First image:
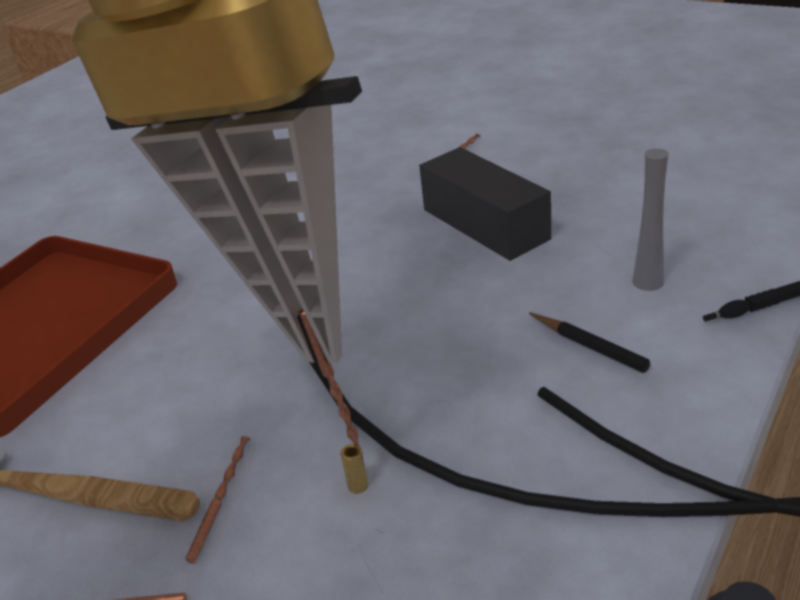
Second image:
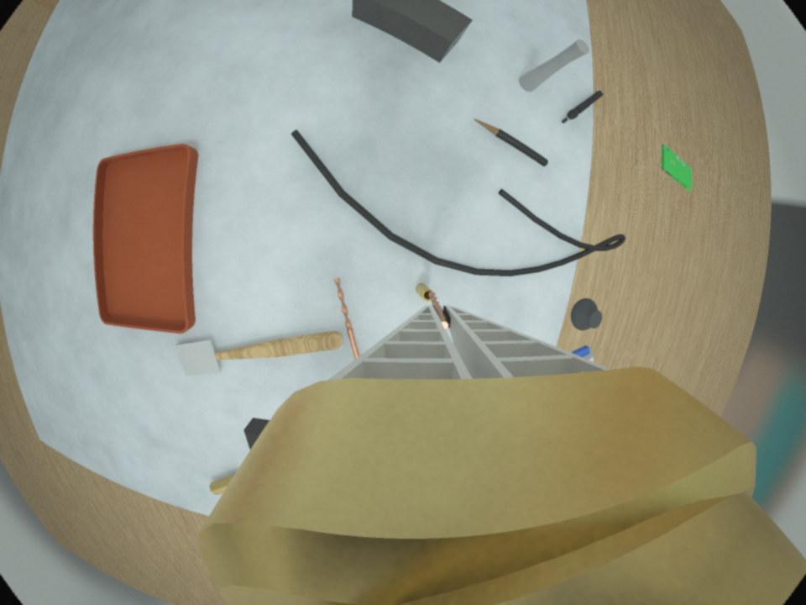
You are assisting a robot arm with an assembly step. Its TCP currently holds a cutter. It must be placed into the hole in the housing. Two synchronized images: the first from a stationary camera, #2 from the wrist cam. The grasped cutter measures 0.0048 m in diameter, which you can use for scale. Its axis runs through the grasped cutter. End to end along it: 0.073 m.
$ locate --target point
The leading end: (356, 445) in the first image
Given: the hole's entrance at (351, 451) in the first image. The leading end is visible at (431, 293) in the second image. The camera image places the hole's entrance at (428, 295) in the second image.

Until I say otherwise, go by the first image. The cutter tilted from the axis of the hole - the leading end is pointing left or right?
Right

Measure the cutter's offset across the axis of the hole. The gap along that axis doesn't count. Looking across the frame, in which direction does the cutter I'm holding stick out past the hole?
To the right.

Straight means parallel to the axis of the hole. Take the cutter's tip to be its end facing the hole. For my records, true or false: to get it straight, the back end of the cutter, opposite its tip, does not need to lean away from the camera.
True

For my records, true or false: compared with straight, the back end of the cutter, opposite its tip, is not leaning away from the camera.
False
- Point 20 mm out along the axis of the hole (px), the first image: (344, 418)
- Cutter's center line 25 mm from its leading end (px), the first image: (339, 401)
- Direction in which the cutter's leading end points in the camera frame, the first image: [0.26, 0.82, 0.51]
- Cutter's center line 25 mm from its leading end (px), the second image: (435, 301)
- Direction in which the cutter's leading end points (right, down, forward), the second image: [0.01, -0.24, 0.97]
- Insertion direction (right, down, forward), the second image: [-0.16, -0.25, 0.96]
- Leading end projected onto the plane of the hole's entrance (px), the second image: (431, 292)
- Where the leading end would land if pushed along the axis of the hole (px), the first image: (357, 448)

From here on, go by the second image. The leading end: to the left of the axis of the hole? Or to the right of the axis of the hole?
Right
